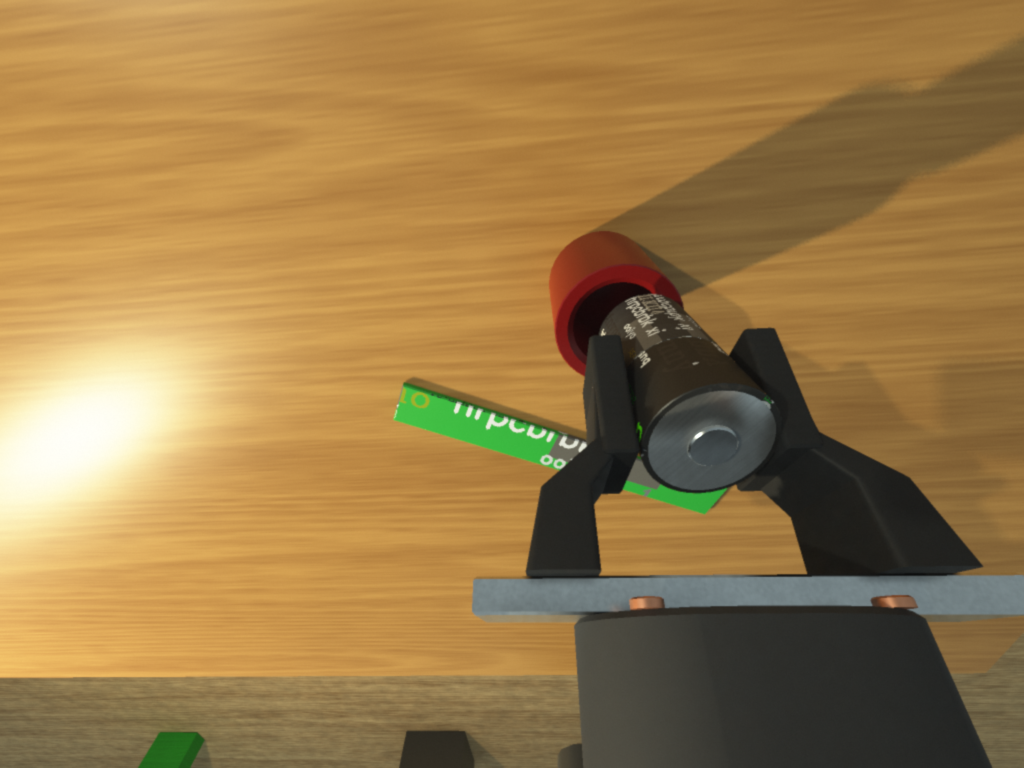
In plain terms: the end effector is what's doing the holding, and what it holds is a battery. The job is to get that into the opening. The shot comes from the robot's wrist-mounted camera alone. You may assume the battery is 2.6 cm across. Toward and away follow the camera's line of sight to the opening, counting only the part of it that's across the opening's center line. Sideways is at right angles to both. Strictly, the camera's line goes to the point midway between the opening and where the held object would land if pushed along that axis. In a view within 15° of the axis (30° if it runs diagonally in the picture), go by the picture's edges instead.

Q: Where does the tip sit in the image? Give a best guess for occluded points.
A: (643, 337)
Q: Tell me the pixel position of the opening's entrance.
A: (618, 328)
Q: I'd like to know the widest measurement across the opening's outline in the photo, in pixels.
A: 94 px
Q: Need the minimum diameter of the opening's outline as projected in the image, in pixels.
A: 81 px
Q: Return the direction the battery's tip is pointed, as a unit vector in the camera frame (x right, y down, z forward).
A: [0.01, -0.51, 0.86]
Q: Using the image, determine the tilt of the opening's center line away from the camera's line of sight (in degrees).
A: 26°
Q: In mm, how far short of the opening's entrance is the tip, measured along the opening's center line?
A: 7.2 mm
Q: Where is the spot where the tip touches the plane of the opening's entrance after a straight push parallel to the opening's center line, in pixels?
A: (637, 327)
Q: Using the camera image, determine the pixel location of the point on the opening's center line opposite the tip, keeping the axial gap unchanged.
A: (623, 338)
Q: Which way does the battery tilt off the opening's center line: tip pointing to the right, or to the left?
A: Left
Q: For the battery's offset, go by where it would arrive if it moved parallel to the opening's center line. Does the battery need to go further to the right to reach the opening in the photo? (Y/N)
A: N
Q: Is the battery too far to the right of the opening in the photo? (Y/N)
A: Y
